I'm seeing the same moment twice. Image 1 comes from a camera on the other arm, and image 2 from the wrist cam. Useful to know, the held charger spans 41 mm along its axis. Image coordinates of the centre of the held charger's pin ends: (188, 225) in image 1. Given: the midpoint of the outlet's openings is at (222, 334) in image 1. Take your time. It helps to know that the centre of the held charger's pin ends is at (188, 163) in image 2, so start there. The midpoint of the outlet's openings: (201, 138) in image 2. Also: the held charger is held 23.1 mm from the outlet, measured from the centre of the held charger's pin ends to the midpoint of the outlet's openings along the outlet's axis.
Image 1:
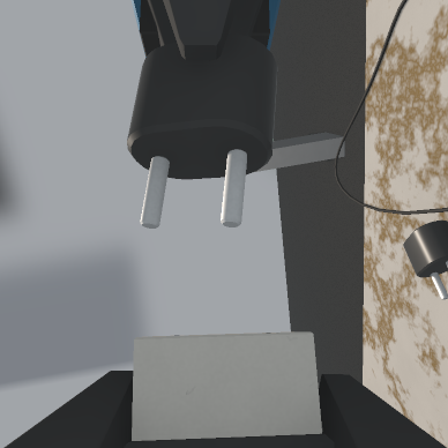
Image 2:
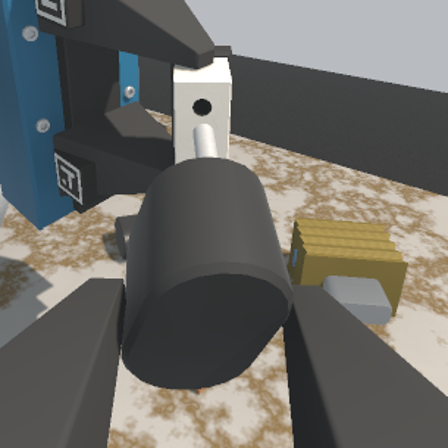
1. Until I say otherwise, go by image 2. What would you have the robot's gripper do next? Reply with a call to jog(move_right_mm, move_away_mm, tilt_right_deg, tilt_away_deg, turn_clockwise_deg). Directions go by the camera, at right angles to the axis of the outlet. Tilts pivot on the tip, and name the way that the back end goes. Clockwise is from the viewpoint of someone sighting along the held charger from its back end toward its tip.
jog(3.4, 6.8, -3, -8, -19)
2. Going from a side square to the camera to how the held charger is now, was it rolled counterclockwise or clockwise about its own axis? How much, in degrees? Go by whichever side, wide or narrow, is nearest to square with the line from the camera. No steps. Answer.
clockwise, 22.8 degrees
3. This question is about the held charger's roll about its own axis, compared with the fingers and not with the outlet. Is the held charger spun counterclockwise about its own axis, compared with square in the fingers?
no
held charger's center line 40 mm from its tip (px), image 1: (208, 75)
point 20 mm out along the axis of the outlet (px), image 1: (219, 242)
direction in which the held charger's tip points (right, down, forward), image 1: [-0.10, 0.95, -0.29]
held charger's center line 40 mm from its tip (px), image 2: (204, 335)
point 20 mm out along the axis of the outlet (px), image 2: (203, 180)
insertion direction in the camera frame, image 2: [-0.01, -0.47, 0.88]
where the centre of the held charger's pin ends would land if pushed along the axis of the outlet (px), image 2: (188, 116)
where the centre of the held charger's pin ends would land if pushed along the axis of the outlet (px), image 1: (189, 335)
